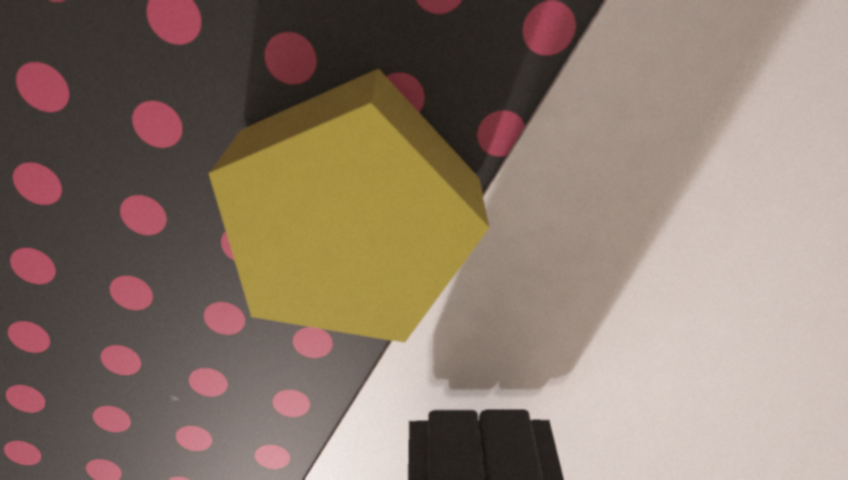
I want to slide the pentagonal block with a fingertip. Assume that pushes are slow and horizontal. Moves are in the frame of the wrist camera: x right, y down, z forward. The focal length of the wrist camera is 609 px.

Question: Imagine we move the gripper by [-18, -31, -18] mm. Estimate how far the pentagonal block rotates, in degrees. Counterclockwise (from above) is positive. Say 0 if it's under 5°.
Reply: 0

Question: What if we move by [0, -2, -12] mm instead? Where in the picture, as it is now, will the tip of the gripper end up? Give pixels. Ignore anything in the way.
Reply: [484, 441]

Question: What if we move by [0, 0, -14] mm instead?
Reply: [484, 458]
